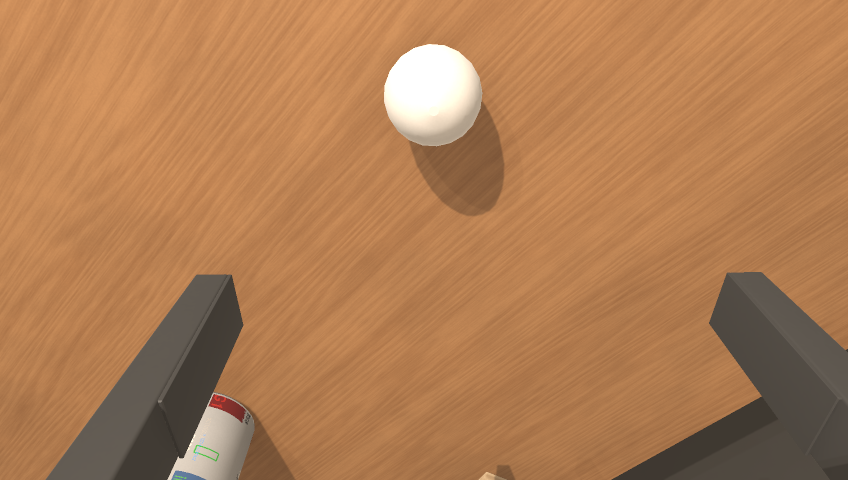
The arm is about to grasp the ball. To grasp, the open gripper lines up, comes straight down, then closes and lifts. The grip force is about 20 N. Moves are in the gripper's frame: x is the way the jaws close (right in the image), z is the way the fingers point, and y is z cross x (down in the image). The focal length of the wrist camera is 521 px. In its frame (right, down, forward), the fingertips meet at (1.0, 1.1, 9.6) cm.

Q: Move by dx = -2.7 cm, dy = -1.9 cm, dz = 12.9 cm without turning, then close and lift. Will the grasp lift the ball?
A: No.

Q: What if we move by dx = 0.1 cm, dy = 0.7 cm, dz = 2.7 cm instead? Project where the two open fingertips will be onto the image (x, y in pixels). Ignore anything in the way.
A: (283, 252) and (658, 251)

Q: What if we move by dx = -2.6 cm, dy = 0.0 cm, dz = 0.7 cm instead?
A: (115, 280) and (568, 278)
